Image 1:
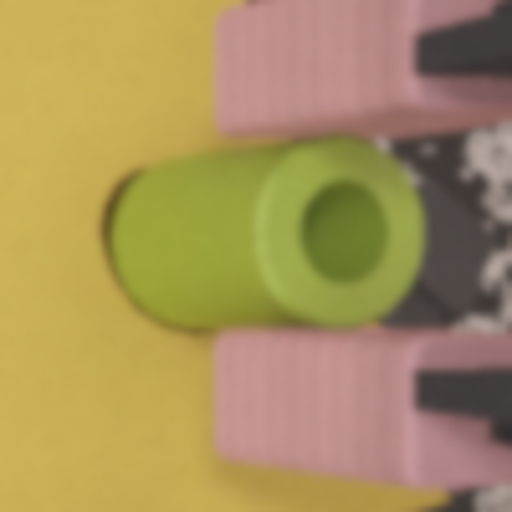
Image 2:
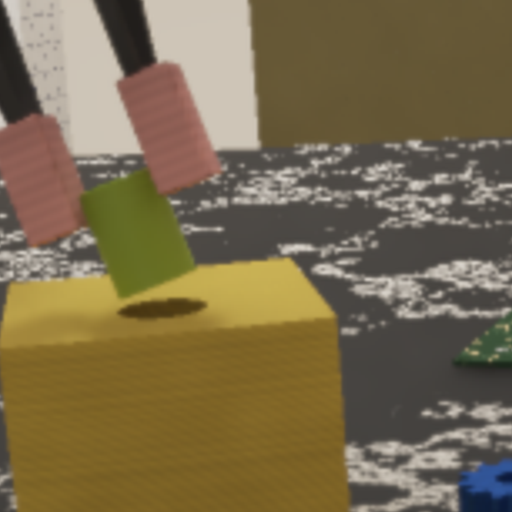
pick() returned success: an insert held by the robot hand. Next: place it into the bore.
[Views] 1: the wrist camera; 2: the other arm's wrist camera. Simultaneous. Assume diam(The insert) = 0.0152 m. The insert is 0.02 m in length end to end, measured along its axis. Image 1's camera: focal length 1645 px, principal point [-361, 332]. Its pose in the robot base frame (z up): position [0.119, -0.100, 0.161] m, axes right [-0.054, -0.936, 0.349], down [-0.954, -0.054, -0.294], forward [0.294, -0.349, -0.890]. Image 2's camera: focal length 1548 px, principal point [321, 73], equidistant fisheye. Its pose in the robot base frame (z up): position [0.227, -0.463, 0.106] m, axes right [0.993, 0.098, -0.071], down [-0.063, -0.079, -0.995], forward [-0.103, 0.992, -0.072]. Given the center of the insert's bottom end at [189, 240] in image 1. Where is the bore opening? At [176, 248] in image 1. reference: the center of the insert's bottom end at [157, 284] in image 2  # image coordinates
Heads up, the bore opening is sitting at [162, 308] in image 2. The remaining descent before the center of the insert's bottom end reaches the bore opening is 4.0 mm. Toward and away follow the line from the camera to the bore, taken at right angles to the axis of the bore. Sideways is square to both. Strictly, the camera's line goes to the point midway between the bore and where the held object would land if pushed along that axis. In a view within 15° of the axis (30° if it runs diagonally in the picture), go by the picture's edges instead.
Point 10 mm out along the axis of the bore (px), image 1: [250, 209]
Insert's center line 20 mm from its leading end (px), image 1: [343, 232]
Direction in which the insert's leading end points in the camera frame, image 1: [-0.27, -0.02, 0.96]
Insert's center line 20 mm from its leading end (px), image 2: [116, 181]
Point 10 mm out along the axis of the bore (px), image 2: [157, 253]
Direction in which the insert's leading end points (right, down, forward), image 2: [0.37, 0.93, -0.05]
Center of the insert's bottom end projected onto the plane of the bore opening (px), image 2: [159, 306]
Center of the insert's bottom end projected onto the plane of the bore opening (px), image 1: [160, 256]
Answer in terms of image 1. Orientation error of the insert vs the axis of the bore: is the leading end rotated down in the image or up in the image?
Up
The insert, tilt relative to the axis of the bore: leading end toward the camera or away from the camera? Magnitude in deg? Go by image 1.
Away, 13°
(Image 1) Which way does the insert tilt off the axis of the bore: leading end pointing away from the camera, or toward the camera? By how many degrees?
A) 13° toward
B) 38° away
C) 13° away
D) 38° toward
C
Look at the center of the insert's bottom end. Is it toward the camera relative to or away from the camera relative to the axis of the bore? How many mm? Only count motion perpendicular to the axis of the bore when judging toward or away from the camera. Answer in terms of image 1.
Toward, 2 mm
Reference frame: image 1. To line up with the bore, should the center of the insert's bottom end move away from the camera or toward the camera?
Away
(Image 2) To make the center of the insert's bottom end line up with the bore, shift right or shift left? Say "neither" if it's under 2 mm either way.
neither
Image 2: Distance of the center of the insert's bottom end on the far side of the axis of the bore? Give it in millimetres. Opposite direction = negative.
2
